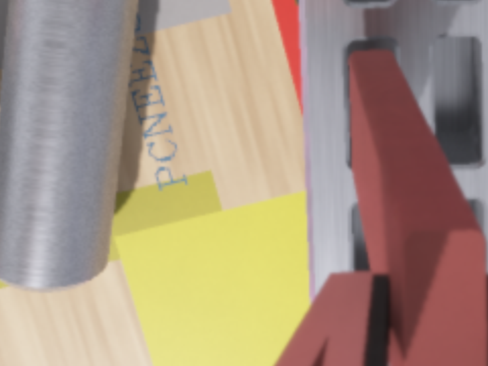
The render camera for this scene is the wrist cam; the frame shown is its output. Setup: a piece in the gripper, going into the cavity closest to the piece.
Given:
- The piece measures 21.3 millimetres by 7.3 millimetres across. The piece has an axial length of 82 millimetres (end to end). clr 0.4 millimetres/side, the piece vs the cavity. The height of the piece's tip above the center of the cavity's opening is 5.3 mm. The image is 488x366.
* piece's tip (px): (373, 115)
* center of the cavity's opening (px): (372, 105)
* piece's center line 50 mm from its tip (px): (406, 221)
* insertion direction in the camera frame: [-0.03, -0.16, 0.99]
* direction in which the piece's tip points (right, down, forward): [-0.09, -0.08, 0.99]
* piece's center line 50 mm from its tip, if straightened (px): (378, 251)
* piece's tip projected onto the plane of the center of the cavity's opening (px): (372, 105)
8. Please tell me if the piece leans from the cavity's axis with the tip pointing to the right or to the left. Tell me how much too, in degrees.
left, 4 degrees
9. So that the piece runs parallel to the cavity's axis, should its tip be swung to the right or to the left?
right
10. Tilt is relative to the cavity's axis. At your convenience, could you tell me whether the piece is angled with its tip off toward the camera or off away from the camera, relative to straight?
Away
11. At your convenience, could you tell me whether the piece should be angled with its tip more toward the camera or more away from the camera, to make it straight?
Toward
